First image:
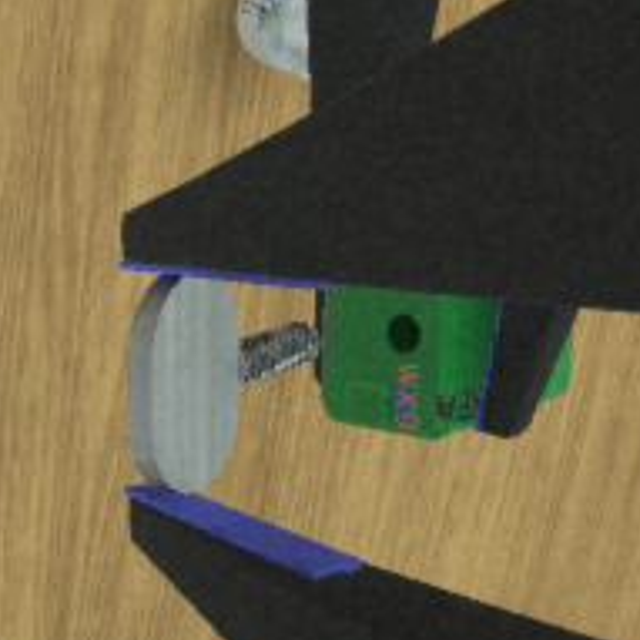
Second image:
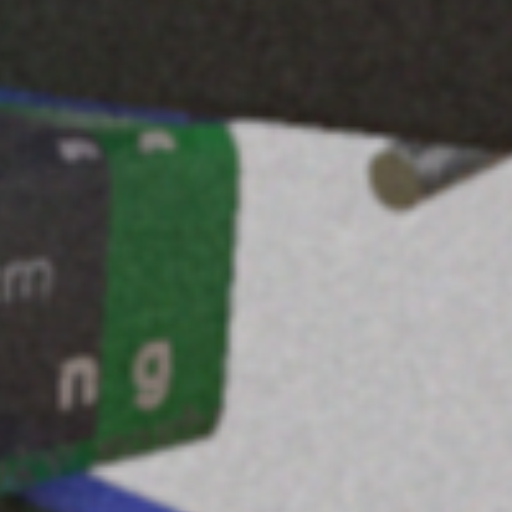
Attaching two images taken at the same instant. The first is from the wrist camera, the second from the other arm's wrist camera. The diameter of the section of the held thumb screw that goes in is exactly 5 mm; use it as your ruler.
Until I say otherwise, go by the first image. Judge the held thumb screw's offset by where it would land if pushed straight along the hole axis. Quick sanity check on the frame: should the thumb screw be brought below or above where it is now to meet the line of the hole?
Below

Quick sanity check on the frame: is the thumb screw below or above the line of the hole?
Above

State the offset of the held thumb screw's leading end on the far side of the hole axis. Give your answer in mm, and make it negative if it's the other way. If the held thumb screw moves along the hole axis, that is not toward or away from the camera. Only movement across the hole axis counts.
-0.4

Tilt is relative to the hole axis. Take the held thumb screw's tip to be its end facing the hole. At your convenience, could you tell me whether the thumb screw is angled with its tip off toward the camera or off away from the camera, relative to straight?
Away

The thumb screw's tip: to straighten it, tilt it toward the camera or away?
Toward, by 10°.

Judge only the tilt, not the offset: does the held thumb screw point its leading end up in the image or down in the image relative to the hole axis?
Up

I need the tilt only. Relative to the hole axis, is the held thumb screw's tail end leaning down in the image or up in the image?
Down
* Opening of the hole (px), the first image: (403, 333)
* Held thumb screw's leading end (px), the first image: (302, 341)
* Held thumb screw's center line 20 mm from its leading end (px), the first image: (209, 373)
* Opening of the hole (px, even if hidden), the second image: (169, 209)
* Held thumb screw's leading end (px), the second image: (392, 181)
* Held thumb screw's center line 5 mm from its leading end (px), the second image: (433, 161)
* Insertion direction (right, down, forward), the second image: [-0.78, 0.02, -0.63]
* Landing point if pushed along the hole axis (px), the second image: (186, 213)
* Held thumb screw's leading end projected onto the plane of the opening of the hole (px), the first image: (404, 322)

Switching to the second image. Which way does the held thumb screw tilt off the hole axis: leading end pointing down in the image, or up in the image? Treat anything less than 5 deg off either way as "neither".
Down
